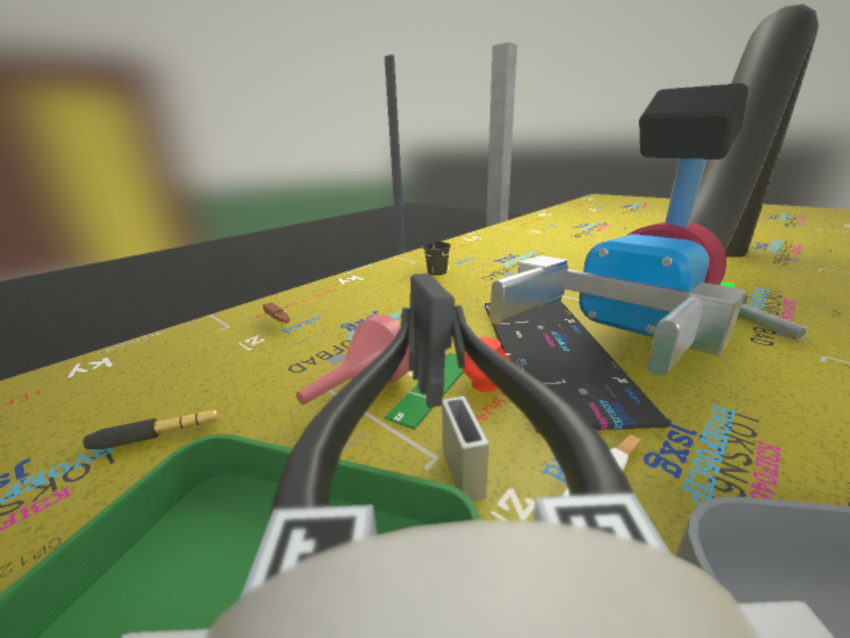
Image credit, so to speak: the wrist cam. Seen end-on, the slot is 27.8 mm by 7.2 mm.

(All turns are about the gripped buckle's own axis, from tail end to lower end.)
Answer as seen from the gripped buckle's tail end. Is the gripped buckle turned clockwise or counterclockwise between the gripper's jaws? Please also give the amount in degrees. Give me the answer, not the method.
16.2 deg counterclockwise
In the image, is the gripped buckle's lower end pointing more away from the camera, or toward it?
Away
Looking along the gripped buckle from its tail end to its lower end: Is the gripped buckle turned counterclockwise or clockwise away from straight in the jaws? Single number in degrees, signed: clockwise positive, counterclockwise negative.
-16.2
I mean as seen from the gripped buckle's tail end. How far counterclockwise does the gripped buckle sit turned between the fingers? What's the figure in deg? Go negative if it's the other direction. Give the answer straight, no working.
+16.2
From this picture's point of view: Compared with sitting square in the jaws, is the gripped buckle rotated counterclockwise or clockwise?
Counterclockwise
